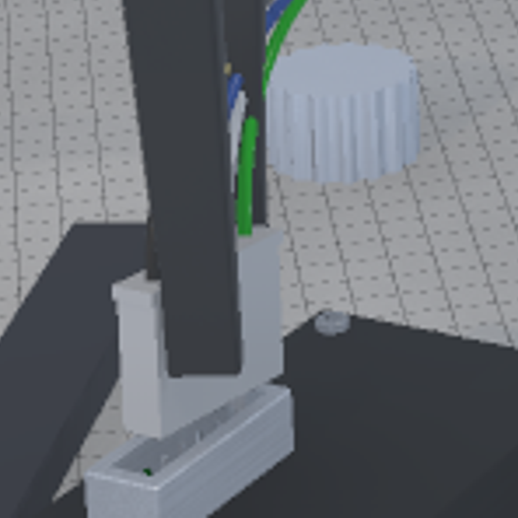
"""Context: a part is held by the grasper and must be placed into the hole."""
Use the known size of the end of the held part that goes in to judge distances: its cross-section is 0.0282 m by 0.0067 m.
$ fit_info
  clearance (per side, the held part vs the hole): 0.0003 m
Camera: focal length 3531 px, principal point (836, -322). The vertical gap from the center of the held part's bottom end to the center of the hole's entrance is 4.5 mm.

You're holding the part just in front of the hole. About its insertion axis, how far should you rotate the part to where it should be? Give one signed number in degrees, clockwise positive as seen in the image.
-3.4°
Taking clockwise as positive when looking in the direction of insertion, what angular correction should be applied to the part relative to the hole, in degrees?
-3.4°
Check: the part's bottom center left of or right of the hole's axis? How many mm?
Right, 2.4 mm
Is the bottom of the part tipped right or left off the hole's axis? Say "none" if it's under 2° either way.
none
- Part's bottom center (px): (205, 402)
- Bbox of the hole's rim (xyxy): [109, 382, 267, 476]
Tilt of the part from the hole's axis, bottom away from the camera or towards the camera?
Towards
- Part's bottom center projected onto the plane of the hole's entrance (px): (207, 431)
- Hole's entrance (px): (189, 428)
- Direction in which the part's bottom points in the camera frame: [0.01, 0.98, 0.18]
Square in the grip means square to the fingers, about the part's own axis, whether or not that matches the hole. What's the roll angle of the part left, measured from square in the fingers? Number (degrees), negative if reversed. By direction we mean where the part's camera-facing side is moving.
29.7
